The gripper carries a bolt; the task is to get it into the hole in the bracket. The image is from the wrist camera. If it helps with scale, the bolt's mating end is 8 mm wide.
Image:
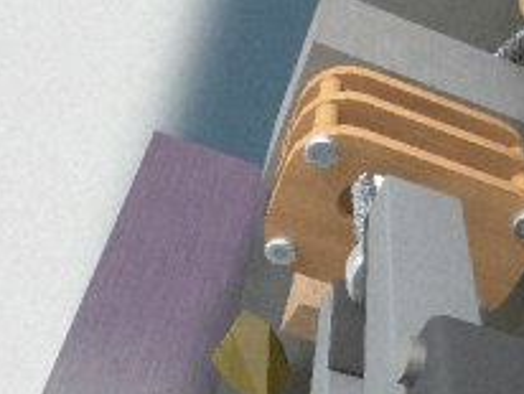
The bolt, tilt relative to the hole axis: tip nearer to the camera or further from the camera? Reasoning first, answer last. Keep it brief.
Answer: Tip at (370, 191)
10 mm back along its center line: (373, 208)
If it were straight, that would be at (368, 220)
The difference has a component of 10.8 px nearer to the camera
At about 4.3 px/mm, that's 10.8 / 4.3 = 2.5 mm
Its tail end leans asin(2.5 / 10) = 14° that way, so its tip points further from the camera
Answer: further
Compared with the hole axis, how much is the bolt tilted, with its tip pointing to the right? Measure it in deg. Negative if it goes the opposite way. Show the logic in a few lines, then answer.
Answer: Tip at (370, 191)
10 mm back along its center line: (373, 208)
If it were straight, that would be at (368, 220)
The difference has a component of 4.1 px to the right
At about 5.24 px/mm, that's 4.1 / 5.24 = 0.8 mm
Its tail end leans asin(0.8 / 10) = 5° that way, so its tip points to the left
Answer: -5
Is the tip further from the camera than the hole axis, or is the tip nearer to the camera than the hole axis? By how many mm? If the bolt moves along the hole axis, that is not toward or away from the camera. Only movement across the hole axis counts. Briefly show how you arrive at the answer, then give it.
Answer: Tip at (370, 191), hole at (364, 204)
Gap along the axis ≈ 2.2 mm
Pushed straight in, it lands at (371, 185)
Its miss has a component of 19.6 px nearer to the camera
Scale that way ≈ 4.08 px/mm
Offset = 19.6 / 4.08 = 4.8 mm
Answer: 4.8 mm nearer
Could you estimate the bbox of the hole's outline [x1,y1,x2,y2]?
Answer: [341, 185, 387, 223]
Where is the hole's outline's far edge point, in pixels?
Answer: (363, 223)
